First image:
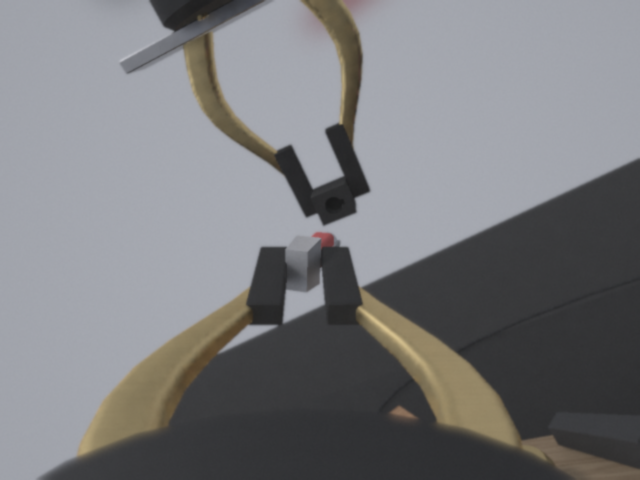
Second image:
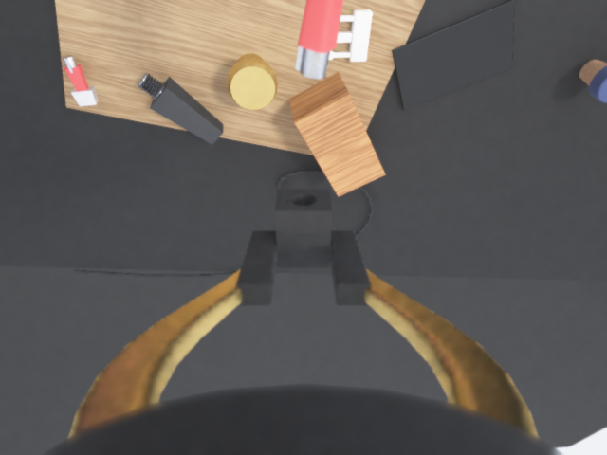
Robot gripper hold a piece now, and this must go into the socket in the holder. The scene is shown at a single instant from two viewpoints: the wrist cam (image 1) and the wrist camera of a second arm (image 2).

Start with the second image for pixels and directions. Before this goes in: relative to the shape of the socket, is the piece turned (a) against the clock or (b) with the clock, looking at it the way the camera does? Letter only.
b

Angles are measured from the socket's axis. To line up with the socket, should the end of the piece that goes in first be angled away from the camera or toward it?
toward

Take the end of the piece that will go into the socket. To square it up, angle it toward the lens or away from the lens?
Toward the lens

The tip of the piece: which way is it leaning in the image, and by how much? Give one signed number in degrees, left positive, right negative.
9°

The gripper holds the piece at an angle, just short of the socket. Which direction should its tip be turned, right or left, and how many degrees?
Right, 9 degrees

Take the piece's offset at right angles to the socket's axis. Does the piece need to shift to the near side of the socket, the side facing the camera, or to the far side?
near

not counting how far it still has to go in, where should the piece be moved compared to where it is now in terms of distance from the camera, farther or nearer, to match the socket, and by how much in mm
nearer, 4 mm

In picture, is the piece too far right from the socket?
Yes

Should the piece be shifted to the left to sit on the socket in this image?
Yes
